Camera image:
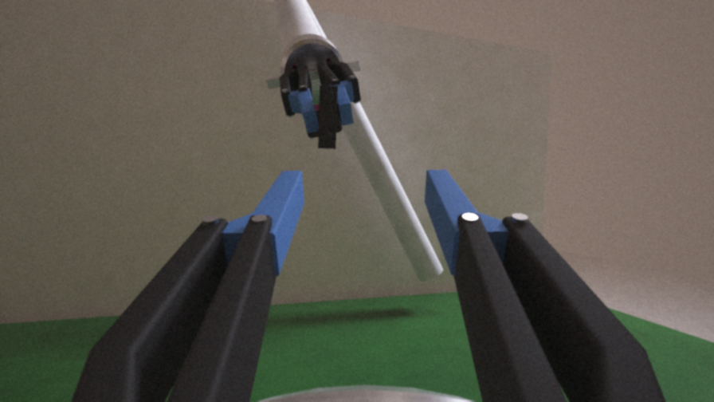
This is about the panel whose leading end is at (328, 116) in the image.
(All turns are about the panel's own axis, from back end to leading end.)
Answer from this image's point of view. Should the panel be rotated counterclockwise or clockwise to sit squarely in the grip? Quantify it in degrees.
14 deg counterclockwise
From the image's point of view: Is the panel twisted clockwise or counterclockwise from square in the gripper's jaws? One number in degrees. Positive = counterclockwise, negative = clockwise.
-14
